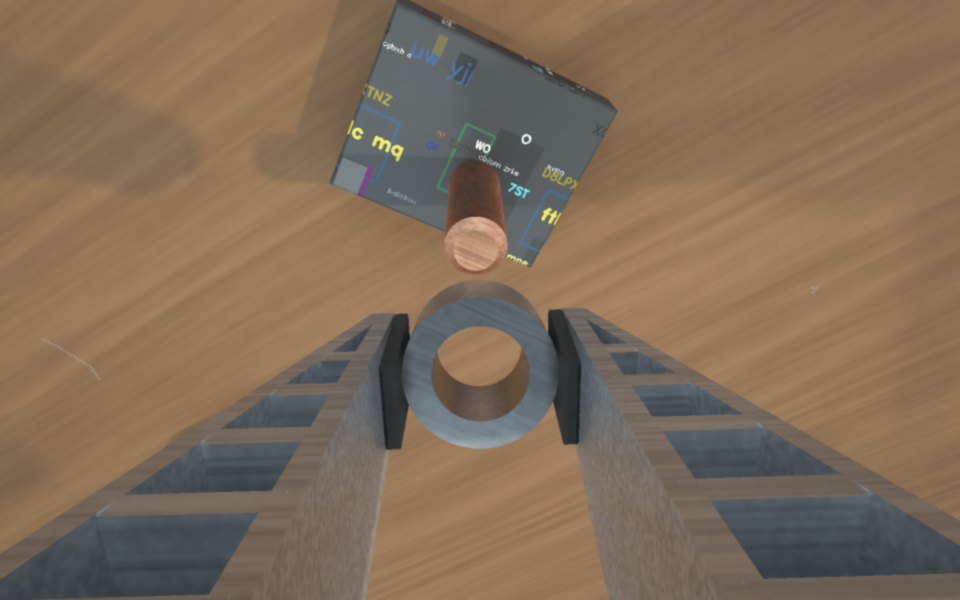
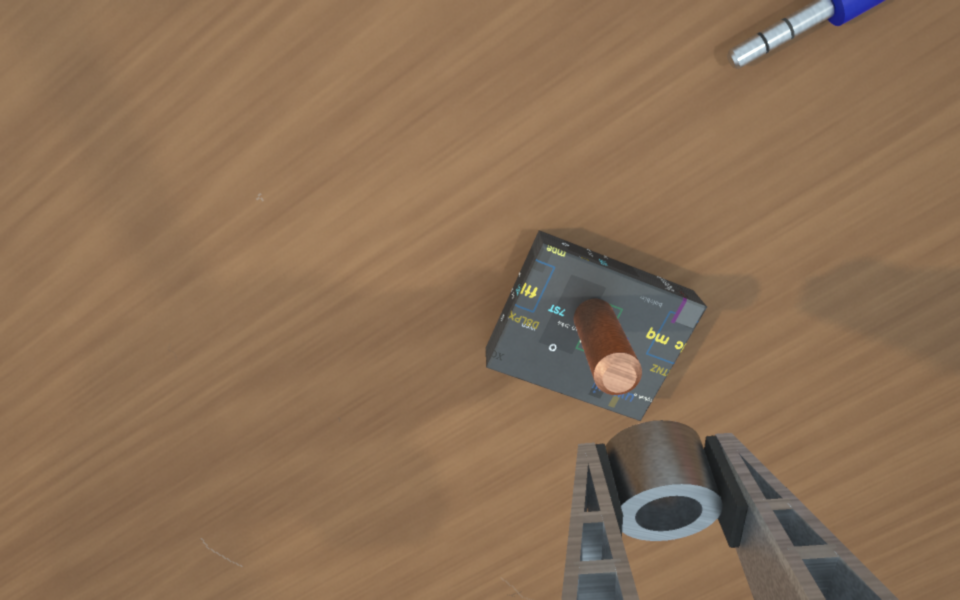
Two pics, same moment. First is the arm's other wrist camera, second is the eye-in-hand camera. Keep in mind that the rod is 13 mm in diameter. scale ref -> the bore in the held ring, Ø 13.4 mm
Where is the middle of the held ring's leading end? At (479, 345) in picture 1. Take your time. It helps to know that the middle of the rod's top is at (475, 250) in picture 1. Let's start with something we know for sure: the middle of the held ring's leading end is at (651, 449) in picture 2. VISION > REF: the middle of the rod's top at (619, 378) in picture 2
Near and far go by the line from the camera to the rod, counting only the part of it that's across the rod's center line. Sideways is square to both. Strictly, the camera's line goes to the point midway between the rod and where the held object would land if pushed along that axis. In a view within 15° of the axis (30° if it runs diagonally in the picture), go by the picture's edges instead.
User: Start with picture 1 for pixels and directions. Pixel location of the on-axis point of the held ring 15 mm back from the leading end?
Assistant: (480, 373)

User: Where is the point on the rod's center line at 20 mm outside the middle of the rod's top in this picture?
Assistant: (477, 298)

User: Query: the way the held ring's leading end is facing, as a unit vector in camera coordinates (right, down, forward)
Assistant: [-0.01, -0.19, 0.98]

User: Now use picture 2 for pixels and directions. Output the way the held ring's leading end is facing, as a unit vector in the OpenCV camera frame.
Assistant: [-0.03, -0.66, 0.75]

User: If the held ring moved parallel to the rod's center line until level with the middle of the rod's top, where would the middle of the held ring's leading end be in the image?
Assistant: (619, 374)

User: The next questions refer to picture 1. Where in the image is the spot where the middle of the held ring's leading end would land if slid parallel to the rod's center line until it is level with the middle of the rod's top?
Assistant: (476, 255)

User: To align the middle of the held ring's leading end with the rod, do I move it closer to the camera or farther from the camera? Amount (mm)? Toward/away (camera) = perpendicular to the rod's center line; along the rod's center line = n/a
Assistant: closer, 1.1 mm

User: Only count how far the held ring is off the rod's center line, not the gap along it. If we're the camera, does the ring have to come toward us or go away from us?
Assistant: toward us

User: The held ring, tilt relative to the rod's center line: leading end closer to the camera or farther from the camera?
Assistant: farther

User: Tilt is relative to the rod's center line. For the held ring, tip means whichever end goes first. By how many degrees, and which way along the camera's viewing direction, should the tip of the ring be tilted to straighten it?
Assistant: 19° toward the camera
